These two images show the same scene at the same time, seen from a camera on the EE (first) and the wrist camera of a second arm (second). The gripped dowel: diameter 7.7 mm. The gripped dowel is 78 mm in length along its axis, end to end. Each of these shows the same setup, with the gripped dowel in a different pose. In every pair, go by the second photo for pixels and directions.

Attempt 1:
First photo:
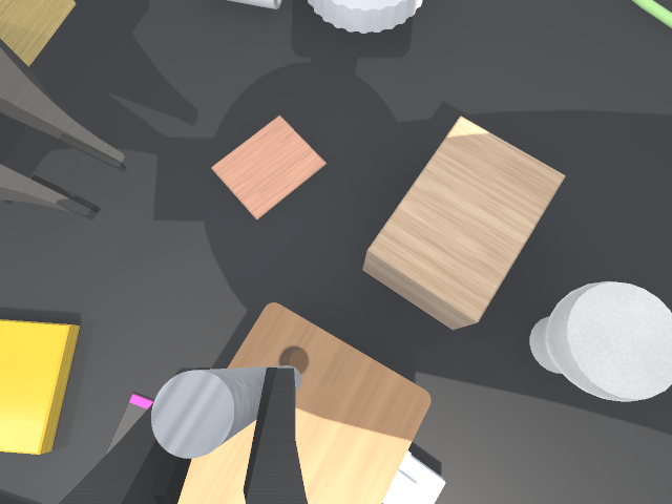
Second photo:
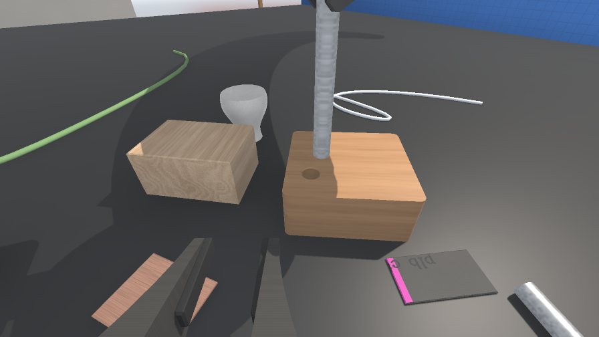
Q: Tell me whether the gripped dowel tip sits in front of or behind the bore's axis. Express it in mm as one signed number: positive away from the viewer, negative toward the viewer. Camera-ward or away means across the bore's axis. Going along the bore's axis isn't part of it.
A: +2.2

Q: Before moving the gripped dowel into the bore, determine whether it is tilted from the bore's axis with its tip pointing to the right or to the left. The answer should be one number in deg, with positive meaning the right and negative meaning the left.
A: 0

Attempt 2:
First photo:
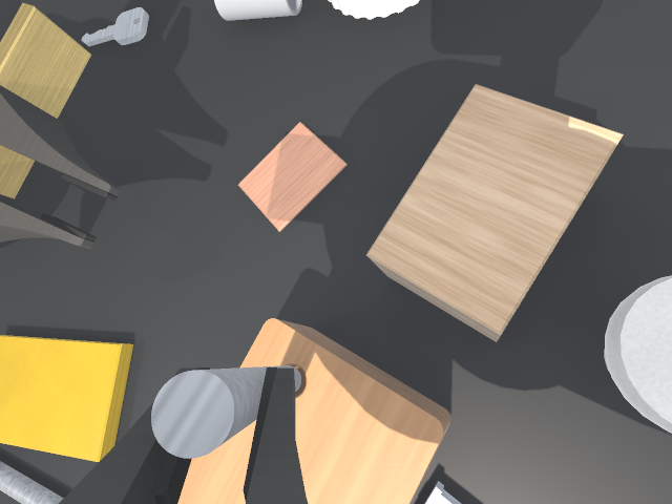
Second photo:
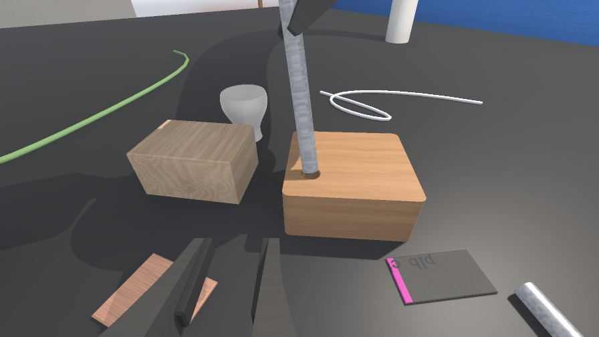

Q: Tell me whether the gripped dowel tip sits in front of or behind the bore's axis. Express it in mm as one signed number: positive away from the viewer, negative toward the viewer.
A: -0.3

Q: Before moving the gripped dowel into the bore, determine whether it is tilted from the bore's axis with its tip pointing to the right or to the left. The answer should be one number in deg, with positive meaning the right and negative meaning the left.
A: +8

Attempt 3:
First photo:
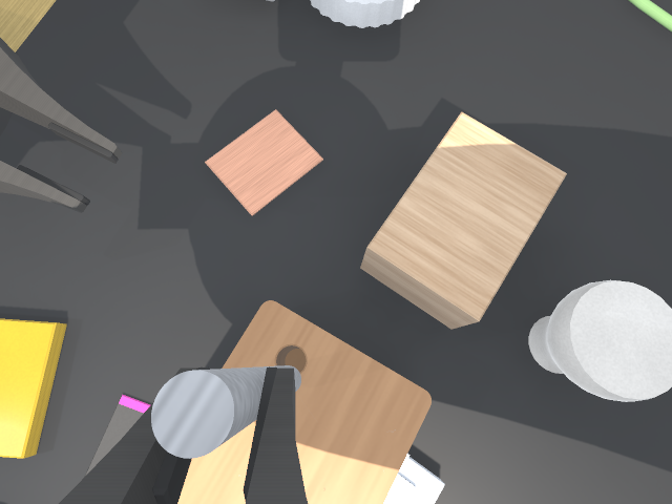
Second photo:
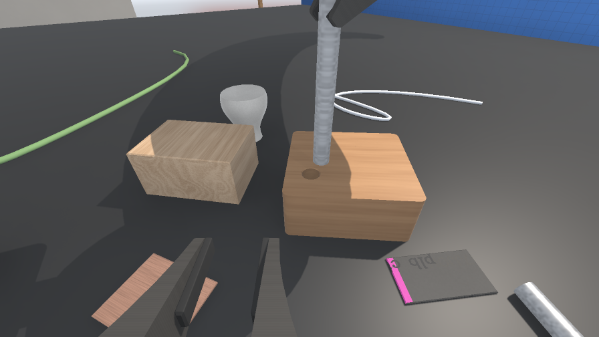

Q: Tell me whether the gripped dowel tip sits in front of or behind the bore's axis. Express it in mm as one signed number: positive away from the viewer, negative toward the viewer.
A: +2.4

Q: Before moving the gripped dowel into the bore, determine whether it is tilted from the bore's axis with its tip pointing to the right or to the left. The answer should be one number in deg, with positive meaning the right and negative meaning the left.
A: 0

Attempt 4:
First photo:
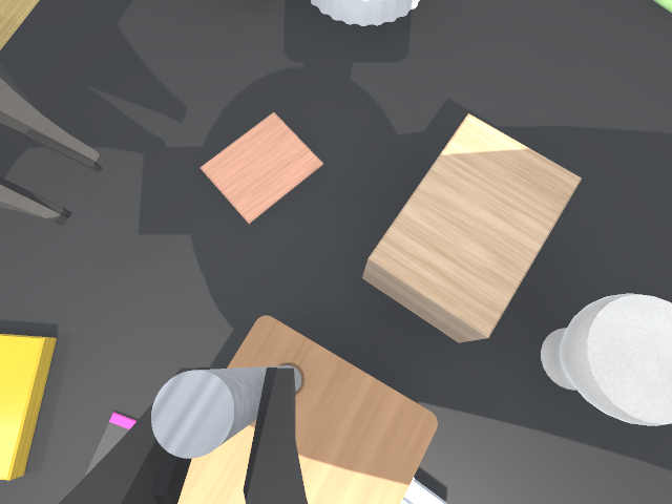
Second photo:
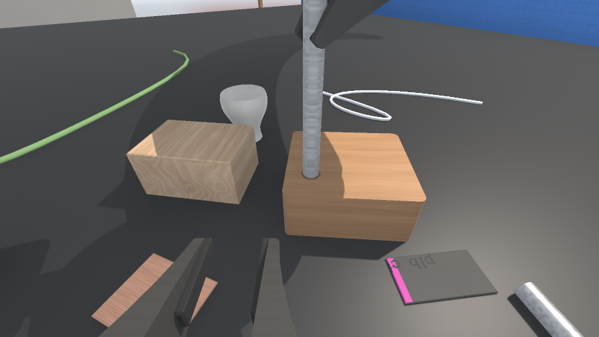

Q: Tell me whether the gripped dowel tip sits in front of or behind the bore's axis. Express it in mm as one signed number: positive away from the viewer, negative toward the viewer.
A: 0.0

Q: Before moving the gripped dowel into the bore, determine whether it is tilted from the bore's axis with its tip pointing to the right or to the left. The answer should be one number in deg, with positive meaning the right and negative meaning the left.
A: 0

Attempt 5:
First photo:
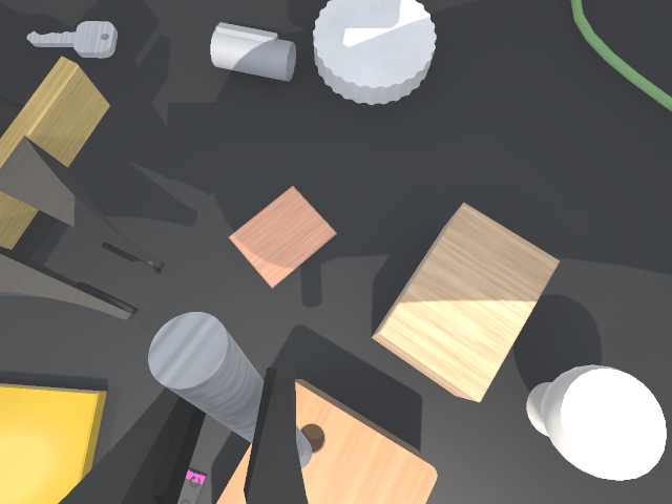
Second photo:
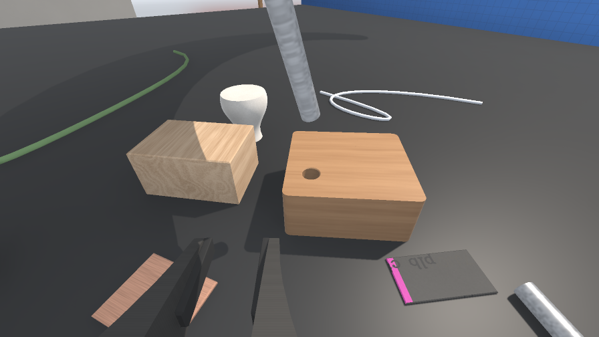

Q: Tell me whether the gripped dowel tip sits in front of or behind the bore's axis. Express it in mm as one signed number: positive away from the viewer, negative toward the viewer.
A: -2.5

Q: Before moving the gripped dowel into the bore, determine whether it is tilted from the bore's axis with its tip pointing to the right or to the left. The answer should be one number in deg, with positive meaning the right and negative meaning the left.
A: +14

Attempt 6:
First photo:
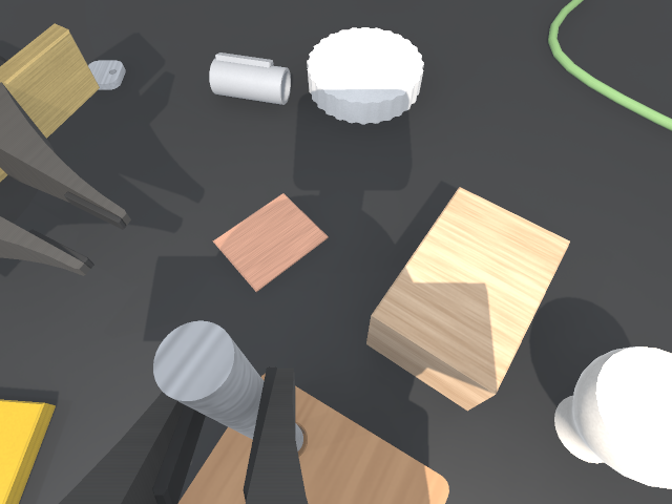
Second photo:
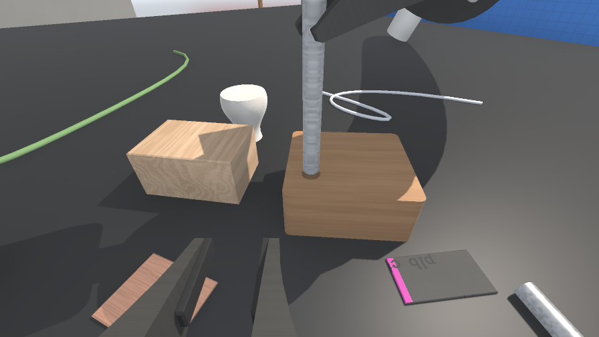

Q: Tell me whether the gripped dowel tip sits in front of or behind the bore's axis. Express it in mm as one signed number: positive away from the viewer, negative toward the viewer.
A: 0.0

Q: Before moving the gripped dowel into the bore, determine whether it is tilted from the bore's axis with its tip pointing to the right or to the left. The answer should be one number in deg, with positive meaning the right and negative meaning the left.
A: 0
